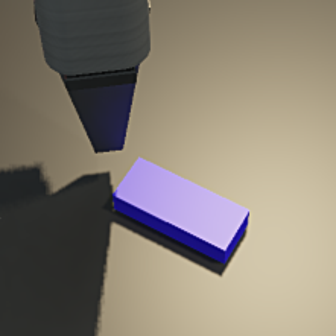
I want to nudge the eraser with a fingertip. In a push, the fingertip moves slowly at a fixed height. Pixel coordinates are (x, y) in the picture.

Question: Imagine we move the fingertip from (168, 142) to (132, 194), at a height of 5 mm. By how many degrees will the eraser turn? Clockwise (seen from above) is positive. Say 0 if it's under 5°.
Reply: -37
